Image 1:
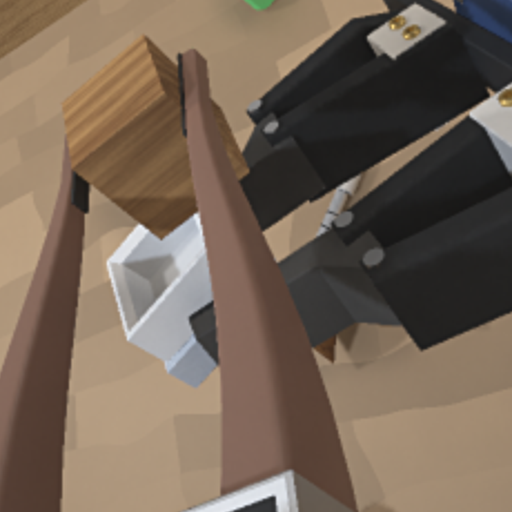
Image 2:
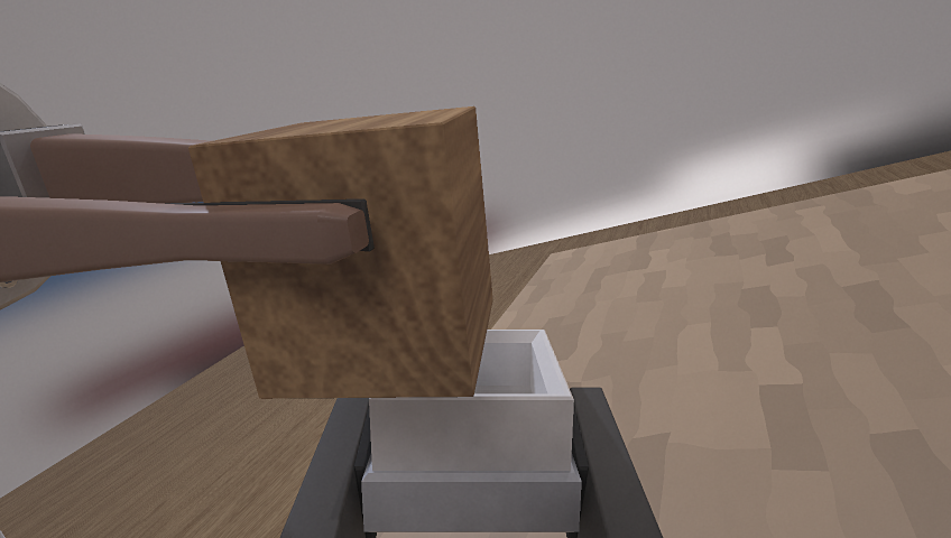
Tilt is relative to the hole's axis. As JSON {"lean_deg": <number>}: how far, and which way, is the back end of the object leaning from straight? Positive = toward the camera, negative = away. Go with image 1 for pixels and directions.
{"lean_deg": 8}
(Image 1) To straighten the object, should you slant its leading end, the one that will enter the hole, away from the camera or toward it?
toward
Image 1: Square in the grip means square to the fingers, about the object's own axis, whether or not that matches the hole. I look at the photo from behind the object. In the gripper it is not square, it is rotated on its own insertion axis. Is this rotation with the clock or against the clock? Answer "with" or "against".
against
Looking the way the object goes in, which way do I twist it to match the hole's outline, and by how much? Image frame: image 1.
Counterclockwise, 7°
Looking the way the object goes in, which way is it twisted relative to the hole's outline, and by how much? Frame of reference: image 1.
Clockwise, 7°
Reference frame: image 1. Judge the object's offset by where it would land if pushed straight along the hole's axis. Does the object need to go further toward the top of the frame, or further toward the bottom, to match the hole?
Further toward the bottom
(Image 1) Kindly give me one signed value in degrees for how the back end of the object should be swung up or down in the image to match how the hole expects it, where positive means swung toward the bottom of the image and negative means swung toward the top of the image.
+6°
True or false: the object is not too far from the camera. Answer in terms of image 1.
True
